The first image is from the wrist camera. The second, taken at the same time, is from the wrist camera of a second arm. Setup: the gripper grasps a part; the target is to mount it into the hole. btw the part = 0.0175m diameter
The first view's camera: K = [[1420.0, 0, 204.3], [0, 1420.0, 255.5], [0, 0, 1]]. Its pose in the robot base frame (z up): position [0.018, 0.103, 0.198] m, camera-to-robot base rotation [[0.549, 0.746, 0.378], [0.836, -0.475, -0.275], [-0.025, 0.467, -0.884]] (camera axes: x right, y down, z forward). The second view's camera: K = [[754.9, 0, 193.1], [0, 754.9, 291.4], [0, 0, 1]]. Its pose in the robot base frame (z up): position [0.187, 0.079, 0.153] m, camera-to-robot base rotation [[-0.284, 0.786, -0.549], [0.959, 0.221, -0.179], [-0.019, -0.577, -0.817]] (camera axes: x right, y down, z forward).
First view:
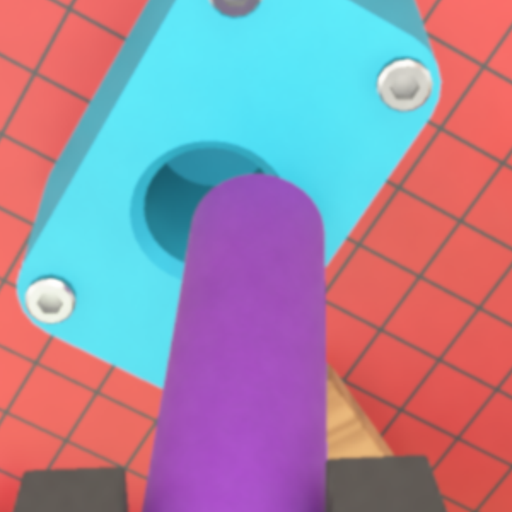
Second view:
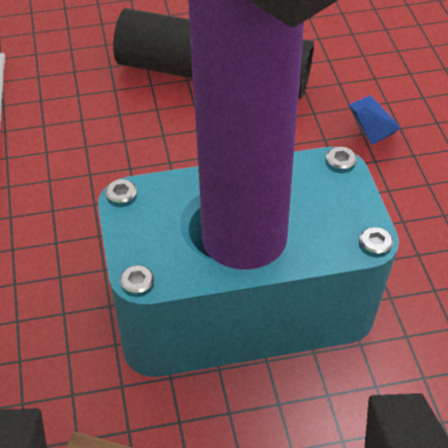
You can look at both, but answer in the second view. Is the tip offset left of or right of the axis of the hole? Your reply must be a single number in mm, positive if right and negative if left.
3.2
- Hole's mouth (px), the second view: x=229, y=223
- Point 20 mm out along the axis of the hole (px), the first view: x=206, y=288
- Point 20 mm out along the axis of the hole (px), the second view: x=232, y=155
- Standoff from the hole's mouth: 2.6 mm
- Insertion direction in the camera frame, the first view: [0.03, -0.47, 0.88]
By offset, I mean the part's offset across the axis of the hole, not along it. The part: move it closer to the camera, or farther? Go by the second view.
Farther
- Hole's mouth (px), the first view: x=210, y=214
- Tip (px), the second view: x=244, y=236
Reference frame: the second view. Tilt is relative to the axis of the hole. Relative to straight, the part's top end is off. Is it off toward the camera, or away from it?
away
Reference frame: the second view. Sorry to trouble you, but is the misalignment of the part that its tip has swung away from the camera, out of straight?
No
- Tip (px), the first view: x=257, y=234
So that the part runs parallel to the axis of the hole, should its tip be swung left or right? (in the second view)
Left
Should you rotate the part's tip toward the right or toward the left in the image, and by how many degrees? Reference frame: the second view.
Toward the left, 2°
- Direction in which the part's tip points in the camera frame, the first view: [0.07, -0.47, 0.88]
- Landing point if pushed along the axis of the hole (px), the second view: x=244, y=244
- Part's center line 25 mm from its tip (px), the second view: x=245, y=144
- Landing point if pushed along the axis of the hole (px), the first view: x=257, y=226
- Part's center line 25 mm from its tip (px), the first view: x=249, y=333
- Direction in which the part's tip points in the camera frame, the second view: [0.05, 0.60, 0.80]
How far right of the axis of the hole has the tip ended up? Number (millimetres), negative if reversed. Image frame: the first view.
6.3
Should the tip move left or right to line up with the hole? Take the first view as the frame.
Left
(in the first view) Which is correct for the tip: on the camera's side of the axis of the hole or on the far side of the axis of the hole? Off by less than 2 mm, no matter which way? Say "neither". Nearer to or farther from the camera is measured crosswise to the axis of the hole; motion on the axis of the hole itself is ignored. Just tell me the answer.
neither
